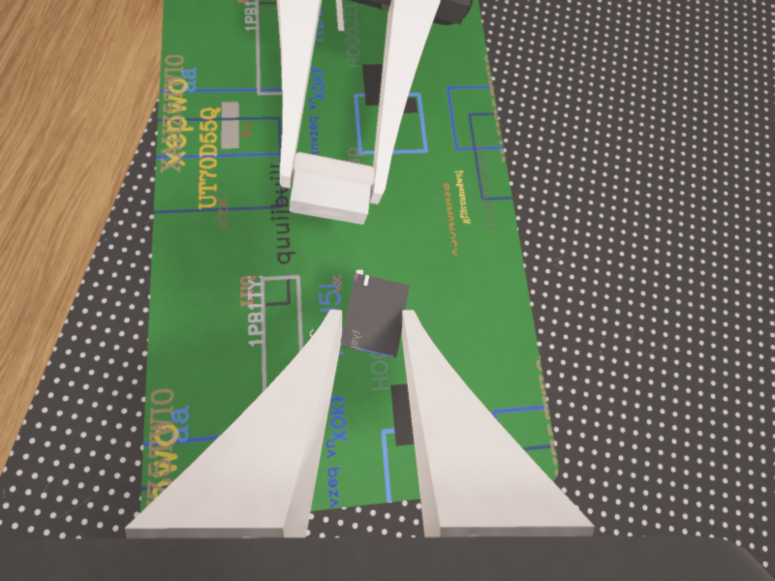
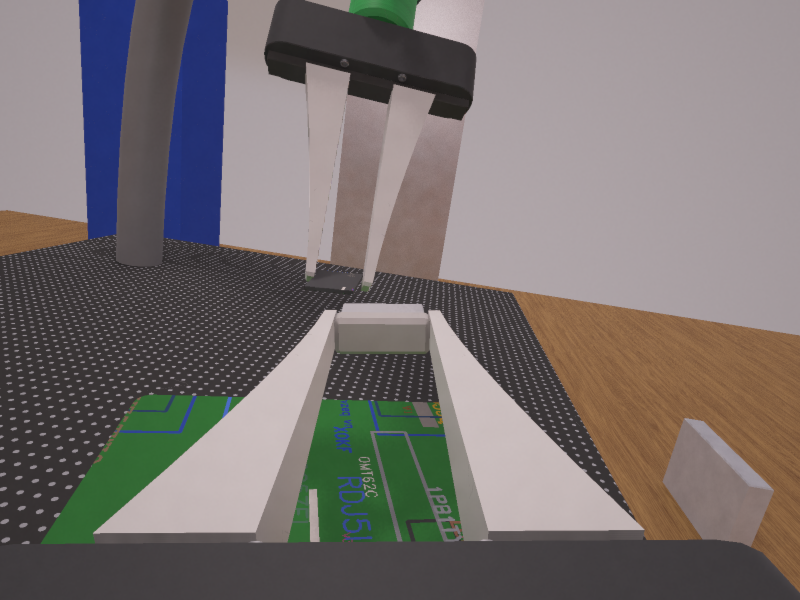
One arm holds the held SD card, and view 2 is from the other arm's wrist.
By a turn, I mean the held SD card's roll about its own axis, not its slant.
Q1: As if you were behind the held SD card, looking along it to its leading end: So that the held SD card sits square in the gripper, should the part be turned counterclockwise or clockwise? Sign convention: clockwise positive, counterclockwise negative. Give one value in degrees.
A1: -7.7
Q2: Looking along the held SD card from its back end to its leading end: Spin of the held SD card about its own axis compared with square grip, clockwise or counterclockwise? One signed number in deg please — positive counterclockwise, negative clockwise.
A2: -7.7
